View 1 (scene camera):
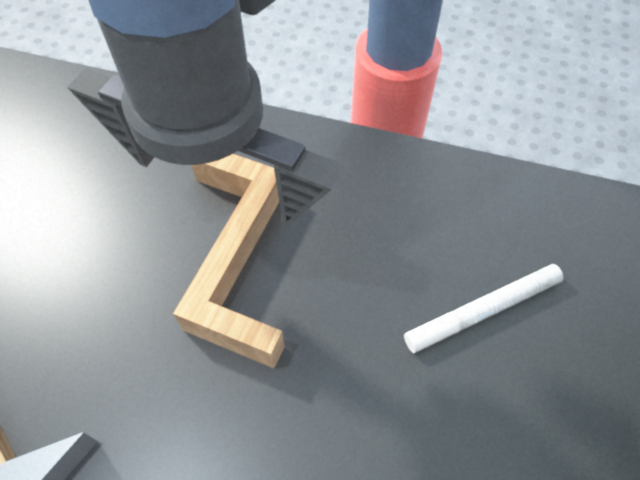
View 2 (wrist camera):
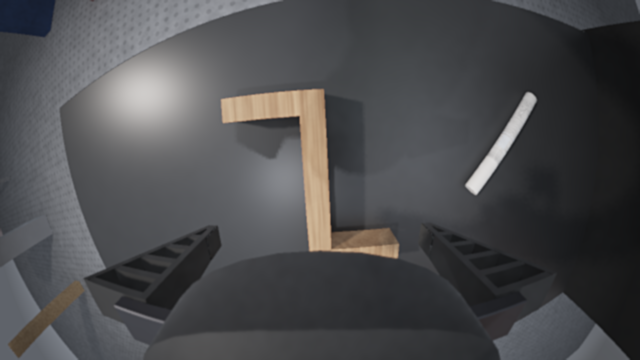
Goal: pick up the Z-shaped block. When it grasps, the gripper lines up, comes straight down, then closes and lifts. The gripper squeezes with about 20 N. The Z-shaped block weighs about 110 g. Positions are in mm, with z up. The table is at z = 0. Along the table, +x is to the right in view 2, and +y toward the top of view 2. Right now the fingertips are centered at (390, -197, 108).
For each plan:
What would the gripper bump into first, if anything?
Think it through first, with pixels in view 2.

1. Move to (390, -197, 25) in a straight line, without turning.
Path of the gripper's tip: (319, 238) to (319, 189)
Height above the table: 108 mm to 25 mm
Nothing is in the way.
Answer: Nothing
